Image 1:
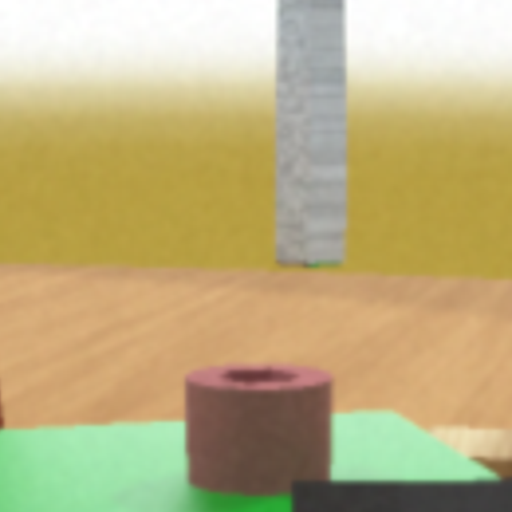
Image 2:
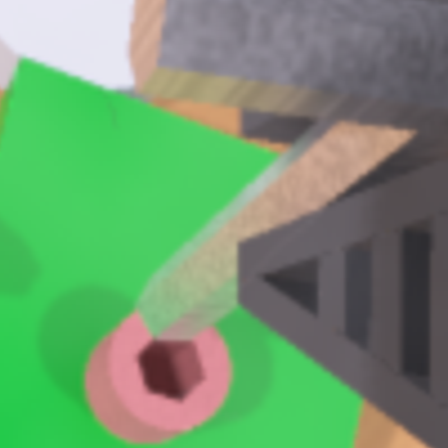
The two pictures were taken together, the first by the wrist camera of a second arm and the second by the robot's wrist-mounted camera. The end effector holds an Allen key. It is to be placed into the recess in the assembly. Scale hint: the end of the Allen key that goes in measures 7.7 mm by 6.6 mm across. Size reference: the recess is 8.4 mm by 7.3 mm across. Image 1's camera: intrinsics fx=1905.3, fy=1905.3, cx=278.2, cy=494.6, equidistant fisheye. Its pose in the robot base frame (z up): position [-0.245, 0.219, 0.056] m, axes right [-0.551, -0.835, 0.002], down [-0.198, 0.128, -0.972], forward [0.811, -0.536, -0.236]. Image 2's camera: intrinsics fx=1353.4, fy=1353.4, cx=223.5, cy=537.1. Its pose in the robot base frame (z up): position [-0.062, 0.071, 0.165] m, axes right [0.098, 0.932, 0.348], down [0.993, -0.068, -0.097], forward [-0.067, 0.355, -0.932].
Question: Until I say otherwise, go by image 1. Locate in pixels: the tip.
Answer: (310, 263)

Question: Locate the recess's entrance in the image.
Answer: (259, 376)

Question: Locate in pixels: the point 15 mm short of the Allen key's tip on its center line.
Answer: (310, 106)

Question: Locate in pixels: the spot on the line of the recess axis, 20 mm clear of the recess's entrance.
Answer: (259, 169)

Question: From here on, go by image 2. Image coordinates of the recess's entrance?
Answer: (170, 366)

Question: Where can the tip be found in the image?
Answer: (168, 309)

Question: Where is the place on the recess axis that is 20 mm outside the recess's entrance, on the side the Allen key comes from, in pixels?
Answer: (234, 322)

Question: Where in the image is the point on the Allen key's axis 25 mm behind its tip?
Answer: (259, 235)

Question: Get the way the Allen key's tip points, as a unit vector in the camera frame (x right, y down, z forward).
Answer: [-0.35, 0.10, 0.93]

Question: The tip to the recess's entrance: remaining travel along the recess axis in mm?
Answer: 11.1 mm

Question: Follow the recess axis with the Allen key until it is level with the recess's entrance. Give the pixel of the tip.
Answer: (137, 335)

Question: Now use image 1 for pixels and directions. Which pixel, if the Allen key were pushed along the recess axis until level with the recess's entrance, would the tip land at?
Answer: (309, 378)

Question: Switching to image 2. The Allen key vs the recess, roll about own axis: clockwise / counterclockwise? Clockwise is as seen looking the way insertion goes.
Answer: counterclockwise

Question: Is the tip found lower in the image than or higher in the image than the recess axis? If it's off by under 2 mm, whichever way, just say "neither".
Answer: higher

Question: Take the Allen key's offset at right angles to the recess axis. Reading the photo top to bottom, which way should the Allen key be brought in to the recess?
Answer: Toward the bottom
